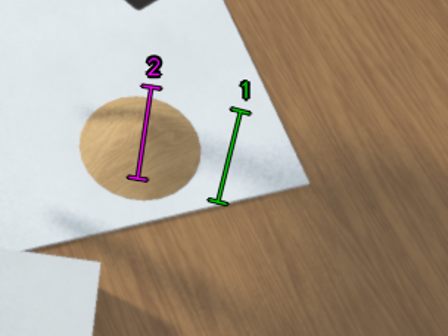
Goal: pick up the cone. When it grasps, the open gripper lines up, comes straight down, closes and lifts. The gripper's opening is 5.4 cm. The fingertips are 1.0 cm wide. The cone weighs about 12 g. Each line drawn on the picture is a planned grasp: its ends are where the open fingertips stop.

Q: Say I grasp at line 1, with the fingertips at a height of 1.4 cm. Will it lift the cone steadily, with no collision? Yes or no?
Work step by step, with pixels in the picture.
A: Open fingertips: [217, 201] and [240, 111]
Way in: clear.
Between the pads: nothing. They close 2.8 cm to the side of it.
Answer: No
